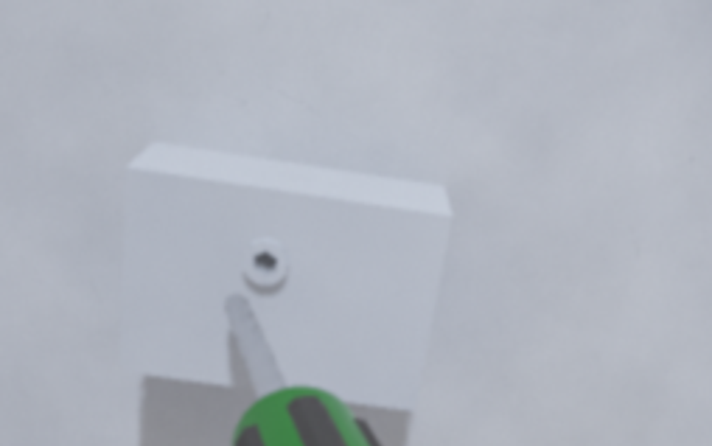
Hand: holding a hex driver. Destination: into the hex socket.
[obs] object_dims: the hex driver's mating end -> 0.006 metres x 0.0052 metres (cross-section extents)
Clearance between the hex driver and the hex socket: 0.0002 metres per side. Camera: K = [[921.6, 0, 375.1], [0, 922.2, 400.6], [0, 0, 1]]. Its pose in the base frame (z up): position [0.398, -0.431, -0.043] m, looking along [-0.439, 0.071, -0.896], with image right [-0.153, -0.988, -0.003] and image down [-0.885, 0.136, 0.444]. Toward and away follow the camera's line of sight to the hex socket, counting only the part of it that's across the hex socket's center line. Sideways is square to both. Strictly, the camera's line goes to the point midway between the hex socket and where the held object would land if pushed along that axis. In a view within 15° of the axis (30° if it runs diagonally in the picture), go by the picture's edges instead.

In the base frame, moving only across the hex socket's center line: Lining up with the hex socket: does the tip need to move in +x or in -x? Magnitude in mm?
7.3 mm +x
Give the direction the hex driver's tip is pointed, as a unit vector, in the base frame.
[-0.02, 0.26, -0.96]
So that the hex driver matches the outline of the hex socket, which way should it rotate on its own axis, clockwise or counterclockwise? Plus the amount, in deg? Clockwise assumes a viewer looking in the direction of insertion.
Unclear from this view: probably between 10° clockwise and 18° counterclockwise. I'd look again from closer, or from another side.
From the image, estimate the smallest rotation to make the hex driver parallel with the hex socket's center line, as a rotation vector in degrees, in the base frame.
[-15, -1, 0]
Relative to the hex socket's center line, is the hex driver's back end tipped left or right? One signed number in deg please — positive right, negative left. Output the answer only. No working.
12
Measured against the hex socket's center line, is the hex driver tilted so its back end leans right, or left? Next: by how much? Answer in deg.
12° right
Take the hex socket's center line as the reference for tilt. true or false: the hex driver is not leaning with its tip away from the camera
false
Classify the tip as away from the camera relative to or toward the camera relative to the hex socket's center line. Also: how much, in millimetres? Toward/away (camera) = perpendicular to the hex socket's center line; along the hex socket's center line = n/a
10.5 mm away
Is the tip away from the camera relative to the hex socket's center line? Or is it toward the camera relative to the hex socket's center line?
Away
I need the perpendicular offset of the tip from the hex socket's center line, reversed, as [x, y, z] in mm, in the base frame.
[7.3, -8.2, 0.0]
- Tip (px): (235, 303)
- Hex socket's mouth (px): (265, 263)
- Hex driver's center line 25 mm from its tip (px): (249, 336)
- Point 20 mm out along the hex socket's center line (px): (255, 291)
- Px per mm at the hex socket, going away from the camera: 3.9
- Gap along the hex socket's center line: 4.9 mm
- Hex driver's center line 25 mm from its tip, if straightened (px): (219, 344)
